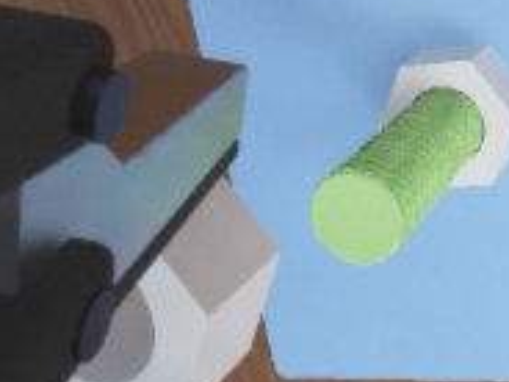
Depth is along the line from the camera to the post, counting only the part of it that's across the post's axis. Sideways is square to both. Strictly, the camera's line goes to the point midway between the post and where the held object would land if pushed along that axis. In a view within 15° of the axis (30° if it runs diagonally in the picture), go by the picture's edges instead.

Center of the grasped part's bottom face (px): (172, 250)
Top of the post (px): (354, 219)
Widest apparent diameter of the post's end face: 96 px
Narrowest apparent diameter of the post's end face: 80 px
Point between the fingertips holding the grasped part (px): (179, 258)
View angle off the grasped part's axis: 47°
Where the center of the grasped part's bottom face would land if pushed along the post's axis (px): (299, 155)
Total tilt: 1°
